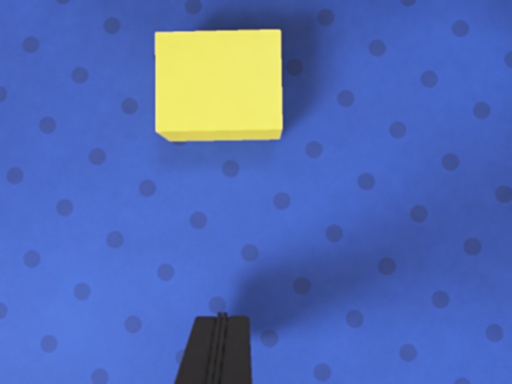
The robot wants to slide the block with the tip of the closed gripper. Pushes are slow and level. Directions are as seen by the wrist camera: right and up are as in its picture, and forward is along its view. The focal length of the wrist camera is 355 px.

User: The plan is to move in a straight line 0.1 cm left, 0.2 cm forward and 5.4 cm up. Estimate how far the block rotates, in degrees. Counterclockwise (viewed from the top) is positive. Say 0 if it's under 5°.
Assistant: 0

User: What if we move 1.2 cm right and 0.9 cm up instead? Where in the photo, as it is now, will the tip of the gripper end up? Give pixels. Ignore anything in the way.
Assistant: [271, 298]
